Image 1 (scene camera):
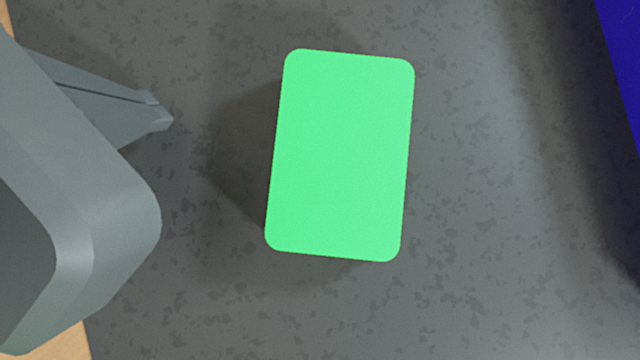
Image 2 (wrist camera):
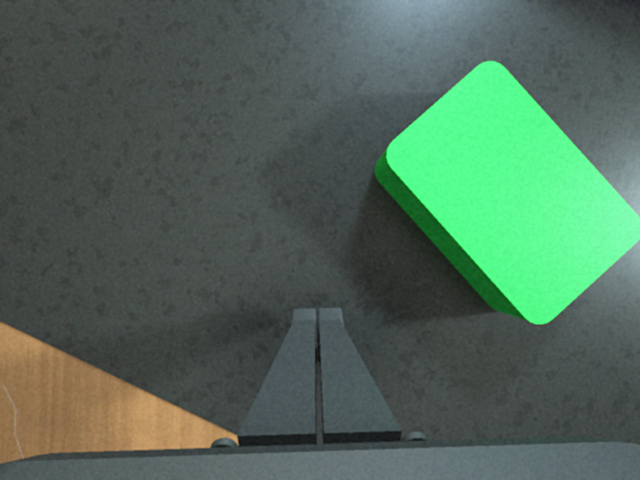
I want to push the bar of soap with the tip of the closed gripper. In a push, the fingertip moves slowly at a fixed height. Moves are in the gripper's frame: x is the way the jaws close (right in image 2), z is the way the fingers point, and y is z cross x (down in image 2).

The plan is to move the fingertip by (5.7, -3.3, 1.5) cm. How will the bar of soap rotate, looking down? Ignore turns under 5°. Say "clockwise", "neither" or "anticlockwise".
neither
